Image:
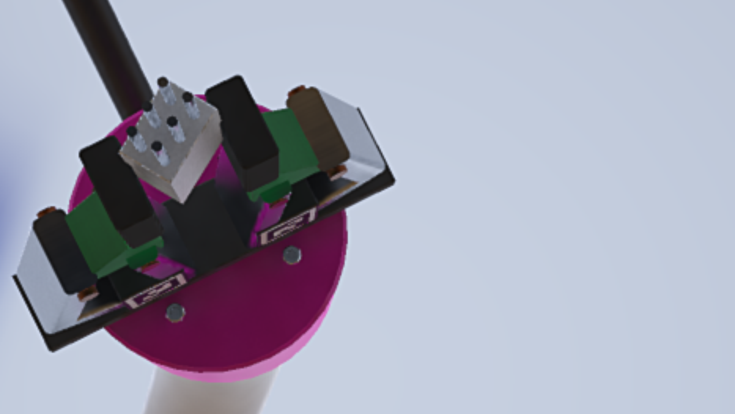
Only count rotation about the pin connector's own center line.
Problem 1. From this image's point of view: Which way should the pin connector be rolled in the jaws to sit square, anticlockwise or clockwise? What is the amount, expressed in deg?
clockwise, 31.9°
